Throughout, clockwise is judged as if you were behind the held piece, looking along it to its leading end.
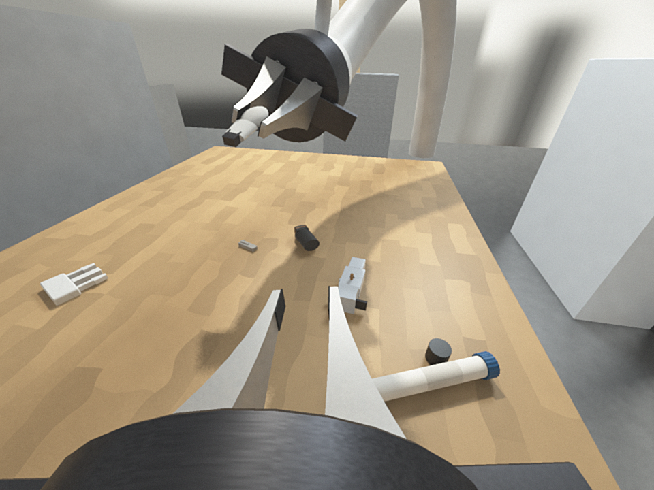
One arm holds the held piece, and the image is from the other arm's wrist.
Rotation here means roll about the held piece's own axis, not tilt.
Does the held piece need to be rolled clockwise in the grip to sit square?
no
